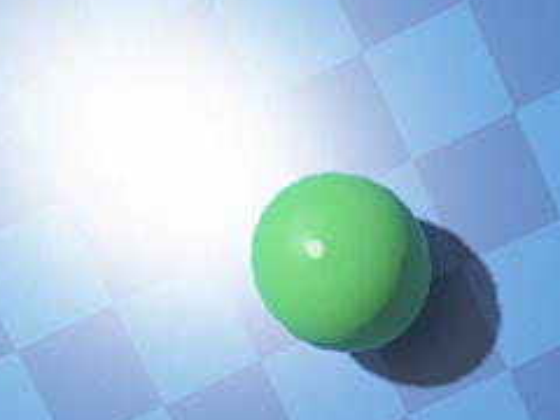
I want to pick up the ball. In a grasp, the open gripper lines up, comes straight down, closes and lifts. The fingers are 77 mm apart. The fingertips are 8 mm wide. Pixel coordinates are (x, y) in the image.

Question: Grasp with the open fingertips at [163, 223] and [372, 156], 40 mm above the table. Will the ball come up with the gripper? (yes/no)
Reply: no
